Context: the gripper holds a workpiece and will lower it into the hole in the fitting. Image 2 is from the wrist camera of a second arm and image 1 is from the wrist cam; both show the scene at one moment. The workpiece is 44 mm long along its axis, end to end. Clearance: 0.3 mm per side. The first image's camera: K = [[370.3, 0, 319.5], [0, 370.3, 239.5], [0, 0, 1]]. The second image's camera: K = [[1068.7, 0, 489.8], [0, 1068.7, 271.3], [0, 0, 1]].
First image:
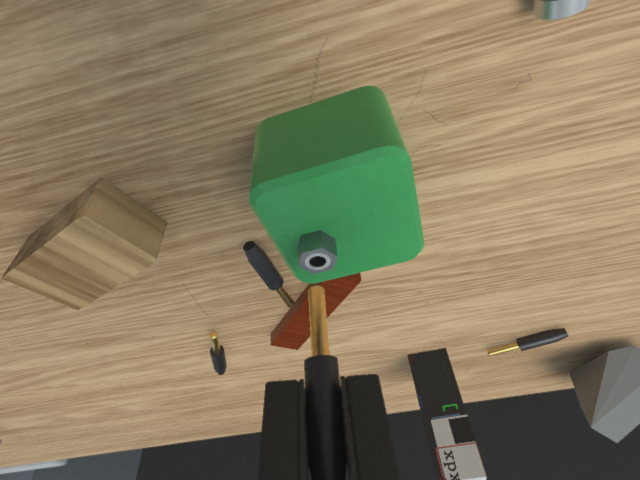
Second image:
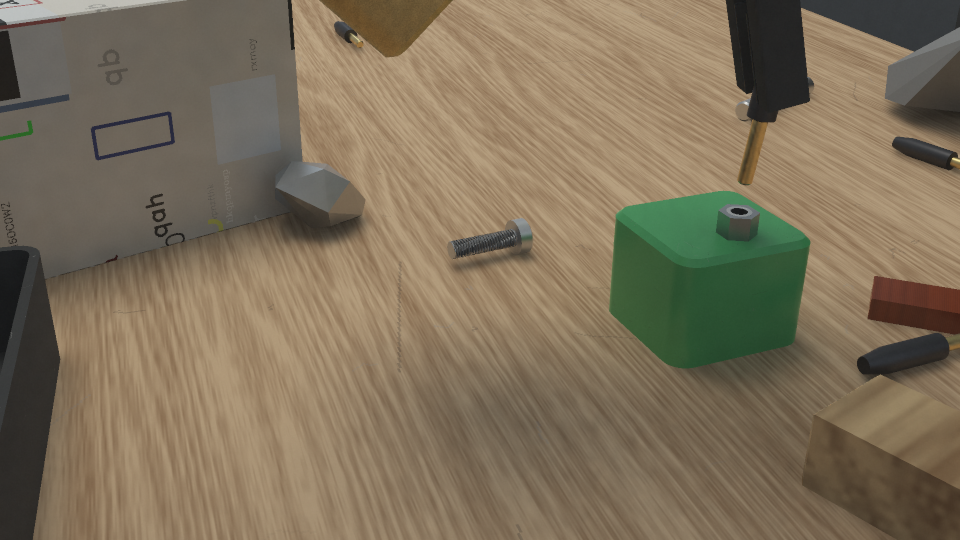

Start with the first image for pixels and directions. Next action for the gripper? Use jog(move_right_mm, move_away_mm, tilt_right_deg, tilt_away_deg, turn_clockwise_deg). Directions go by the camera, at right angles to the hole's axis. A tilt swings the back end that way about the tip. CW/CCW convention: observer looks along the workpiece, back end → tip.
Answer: jog(0.9, 0.0, 0, -7, 0)

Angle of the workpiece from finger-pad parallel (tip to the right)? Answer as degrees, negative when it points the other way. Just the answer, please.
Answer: 0

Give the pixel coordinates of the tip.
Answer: (316, 287)

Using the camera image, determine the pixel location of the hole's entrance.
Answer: (317, 261)

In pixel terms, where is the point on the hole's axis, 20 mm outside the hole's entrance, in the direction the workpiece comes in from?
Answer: (322, 329)

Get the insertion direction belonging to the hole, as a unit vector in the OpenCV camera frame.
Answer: [-0.06, -0.73, 0.68]

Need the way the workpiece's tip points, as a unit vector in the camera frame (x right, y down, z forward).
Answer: [-0.06, -0.81, 0.58]

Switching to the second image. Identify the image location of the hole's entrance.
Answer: (739, 211)

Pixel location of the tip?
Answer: (744, 183)

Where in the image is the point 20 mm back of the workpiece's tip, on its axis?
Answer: (763, 110)

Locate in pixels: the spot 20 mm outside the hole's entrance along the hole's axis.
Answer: (748, 140)

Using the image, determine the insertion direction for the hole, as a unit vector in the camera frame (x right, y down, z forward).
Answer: [-0.01, 0.89, 0.45]

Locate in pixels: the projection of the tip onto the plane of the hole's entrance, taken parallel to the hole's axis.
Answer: (740, 212)

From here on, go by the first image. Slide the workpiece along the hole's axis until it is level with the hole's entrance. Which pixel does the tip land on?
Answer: (314, 261)

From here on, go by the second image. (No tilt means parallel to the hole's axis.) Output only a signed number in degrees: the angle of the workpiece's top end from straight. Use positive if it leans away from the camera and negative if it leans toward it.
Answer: 3

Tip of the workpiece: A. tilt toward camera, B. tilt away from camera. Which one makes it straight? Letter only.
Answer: B
